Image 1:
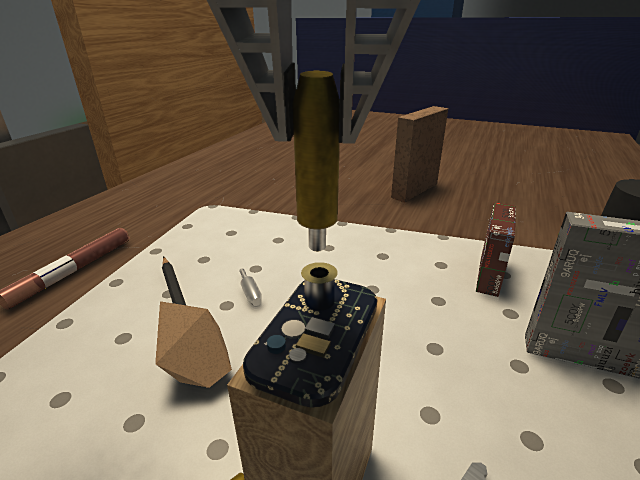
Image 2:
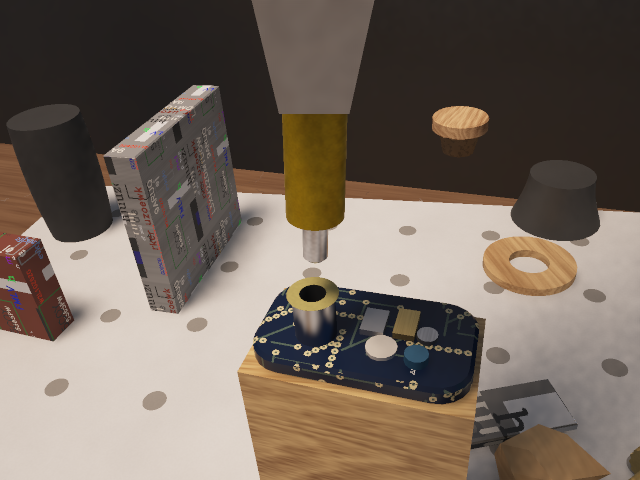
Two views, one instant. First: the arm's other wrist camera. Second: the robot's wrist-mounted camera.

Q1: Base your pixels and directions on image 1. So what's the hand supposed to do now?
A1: Tilt the grasped plug's top 4° farther from the camera, pivoting on its tip. Shift the grasped plug 0.5 mm right and 1.3 mm farther from the camera. Then push it straight in.
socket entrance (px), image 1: (319, 272)
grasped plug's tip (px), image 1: (317, 248)
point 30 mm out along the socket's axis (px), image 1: (318, 188)
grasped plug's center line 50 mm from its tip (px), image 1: (316, 82)
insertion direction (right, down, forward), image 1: [0.01, 0.87, 0.50]
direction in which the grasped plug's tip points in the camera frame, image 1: [0.00, 0.83, 0.55]
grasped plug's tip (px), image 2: (315, 258)
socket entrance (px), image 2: (312, 293)
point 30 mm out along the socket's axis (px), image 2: (301, 177)
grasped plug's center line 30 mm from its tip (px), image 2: (314, 129)
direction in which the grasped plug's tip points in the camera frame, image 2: [0.00, 0.83, 0.55]
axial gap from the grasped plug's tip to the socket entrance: 10.3 mm
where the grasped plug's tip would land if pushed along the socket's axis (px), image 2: (318, 294)
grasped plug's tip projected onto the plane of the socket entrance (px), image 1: (317, 274)
